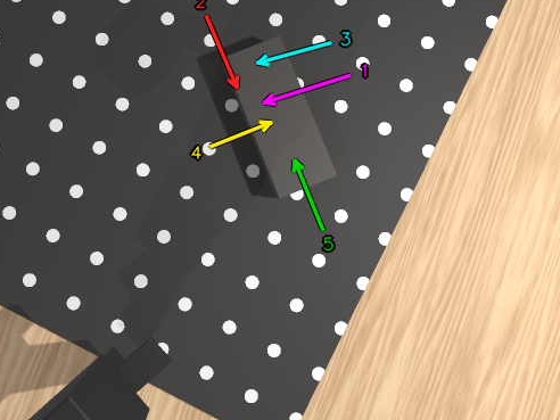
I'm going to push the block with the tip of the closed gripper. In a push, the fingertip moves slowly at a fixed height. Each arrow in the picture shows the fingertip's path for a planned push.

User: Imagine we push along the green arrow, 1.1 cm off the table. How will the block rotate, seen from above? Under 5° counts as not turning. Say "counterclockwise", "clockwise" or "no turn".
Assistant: no turn
